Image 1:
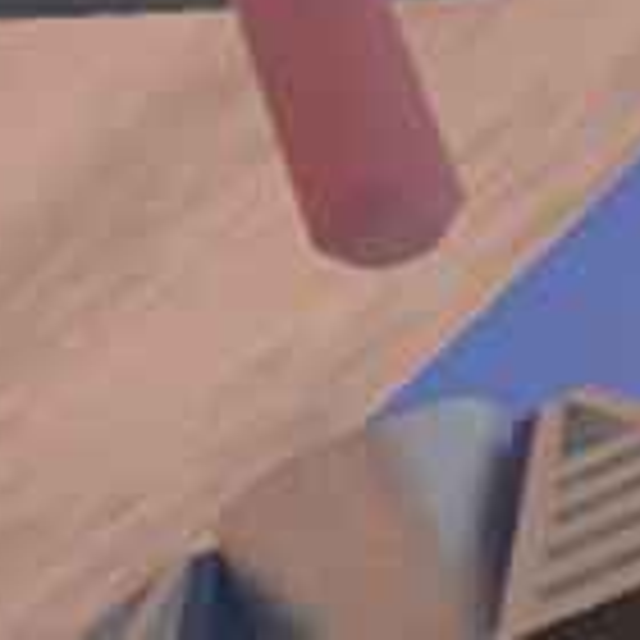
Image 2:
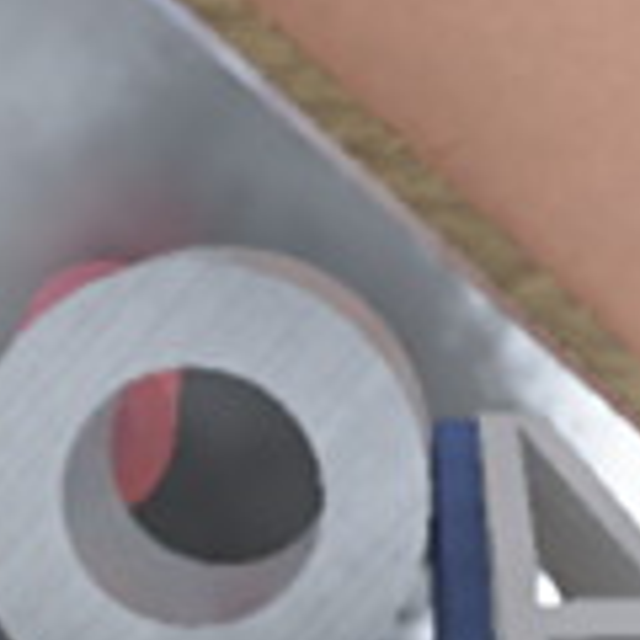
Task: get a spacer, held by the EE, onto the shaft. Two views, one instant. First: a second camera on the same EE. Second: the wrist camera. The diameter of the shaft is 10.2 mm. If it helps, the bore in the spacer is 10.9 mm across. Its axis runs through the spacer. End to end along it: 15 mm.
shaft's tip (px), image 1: (397,245)
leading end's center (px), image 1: (359,471)
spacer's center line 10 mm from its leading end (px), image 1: (428,611)
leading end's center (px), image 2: (224,452)
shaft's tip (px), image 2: (76,436)
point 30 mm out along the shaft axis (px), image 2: (34,593)
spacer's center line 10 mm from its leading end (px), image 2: (203,481)
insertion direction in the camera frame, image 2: [0.00, -0.14, 0.99]
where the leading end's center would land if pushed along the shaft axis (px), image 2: (223,400)
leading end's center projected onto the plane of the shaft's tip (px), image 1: (302,302)
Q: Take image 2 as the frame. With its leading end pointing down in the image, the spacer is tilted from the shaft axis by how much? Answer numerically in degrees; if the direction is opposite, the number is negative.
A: 5.2
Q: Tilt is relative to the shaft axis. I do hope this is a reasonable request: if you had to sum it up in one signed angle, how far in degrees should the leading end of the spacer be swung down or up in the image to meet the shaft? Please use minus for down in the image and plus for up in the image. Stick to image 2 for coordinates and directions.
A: +5.2°
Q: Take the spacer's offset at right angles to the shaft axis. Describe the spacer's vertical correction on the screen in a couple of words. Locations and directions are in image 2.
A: Move it down
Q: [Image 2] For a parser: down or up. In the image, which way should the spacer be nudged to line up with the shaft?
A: down
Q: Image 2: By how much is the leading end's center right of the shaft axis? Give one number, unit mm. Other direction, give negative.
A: 7.7
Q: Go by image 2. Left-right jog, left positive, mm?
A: 7.7 mm
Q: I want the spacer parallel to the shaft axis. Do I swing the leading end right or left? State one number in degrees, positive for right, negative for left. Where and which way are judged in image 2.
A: -5.4
